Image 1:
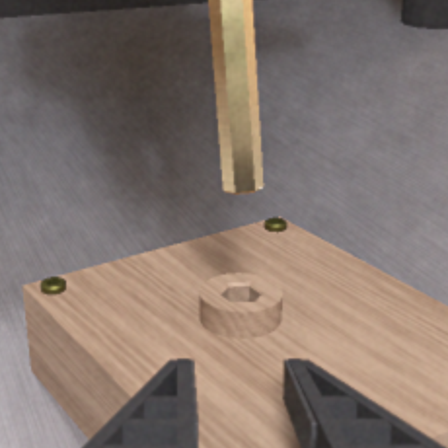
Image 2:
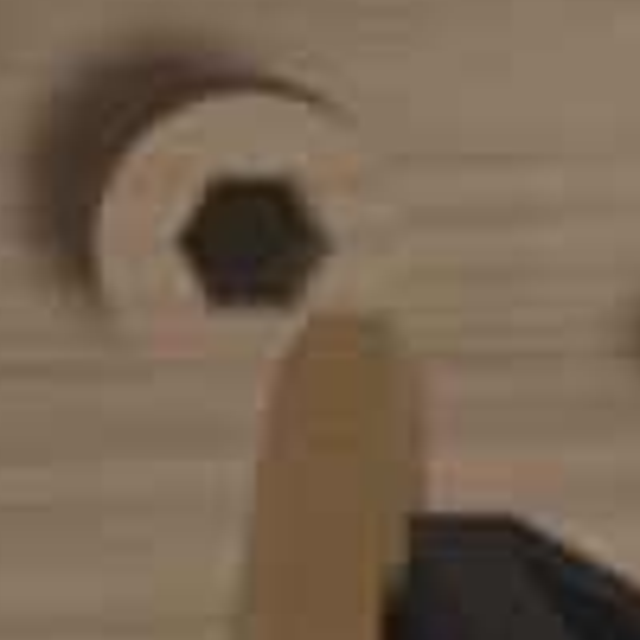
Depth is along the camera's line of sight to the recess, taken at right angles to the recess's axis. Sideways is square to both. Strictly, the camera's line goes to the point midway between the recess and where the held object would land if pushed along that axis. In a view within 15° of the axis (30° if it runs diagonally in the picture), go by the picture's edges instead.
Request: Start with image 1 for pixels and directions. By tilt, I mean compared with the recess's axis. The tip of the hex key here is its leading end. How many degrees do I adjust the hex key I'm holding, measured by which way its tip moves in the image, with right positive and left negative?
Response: -5°
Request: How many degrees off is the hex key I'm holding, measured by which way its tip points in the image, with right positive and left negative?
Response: 5°
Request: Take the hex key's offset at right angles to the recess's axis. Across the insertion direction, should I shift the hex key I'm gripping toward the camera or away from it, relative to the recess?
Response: I should shift it away from the camera.
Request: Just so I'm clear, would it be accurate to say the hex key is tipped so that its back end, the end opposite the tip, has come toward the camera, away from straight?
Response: No
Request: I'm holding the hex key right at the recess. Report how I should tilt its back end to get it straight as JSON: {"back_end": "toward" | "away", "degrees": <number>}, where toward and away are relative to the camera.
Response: {"back_end": "toward", "degrees": 9}
